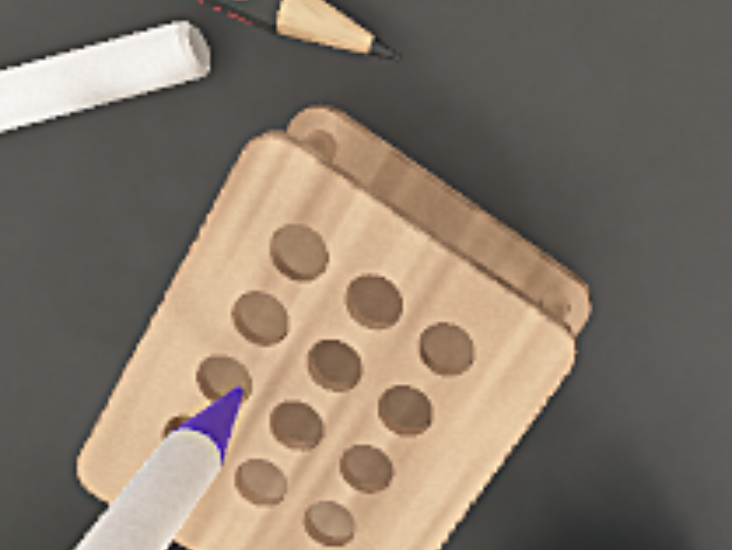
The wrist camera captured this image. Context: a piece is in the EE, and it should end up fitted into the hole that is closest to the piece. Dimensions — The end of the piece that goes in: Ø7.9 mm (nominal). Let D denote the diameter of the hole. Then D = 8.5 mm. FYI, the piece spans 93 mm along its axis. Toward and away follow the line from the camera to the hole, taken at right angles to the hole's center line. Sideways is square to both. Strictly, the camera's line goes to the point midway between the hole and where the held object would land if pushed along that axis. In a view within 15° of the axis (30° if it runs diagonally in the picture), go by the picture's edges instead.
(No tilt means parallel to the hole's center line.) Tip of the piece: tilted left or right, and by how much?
Left by 3°
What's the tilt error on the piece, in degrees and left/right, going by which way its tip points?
3° left
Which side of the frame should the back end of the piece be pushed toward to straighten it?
Left
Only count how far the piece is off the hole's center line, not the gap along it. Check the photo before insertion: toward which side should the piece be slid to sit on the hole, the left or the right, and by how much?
The left, 2.5 mm
